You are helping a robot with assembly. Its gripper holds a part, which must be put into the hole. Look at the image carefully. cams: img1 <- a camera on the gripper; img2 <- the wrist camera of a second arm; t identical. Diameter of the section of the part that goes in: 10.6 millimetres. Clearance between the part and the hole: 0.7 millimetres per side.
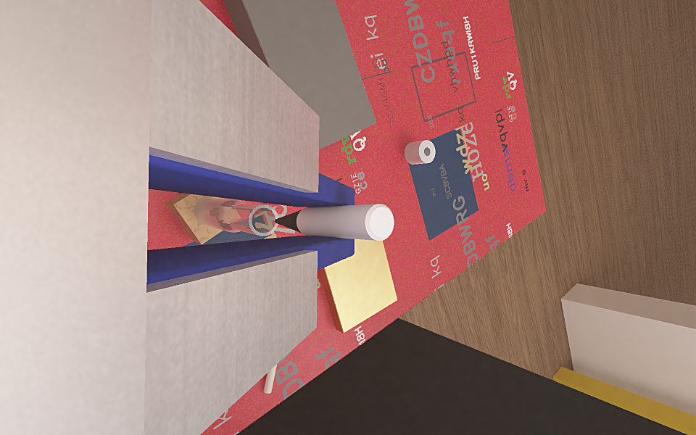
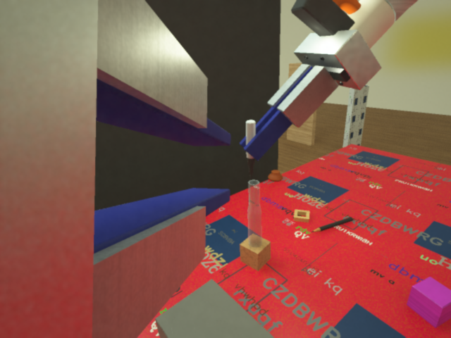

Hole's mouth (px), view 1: [264, 220]
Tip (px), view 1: [277, 221]
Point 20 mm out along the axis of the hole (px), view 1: [281, 223]
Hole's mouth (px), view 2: [253, 182]
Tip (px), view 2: [251, 178]
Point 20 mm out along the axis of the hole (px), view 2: [253, 168]
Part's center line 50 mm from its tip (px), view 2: [250, 142]
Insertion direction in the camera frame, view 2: [0.06, 0.92, 0.38]
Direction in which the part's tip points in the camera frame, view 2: [0.05, 0.90, 0.43]
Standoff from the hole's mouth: 6.9 mm
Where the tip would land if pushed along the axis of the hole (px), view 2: [251, 182]
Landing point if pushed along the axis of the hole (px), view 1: [271, 220]
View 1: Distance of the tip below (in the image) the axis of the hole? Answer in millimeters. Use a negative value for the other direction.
-0.7
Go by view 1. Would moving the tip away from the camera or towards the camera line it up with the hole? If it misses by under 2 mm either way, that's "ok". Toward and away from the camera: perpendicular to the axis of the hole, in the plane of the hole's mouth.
Towards
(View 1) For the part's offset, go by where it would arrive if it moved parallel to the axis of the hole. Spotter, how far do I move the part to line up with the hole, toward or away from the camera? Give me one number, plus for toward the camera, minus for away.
+3.5 mm
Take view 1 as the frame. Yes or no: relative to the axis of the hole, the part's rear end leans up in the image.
Yes
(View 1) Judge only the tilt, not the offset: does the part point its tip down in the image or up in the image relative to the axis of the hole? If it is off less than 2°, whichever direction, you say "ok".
Down
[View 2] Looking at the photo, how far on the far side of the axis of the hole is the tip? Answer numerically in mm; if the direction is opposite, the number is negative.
-1.3
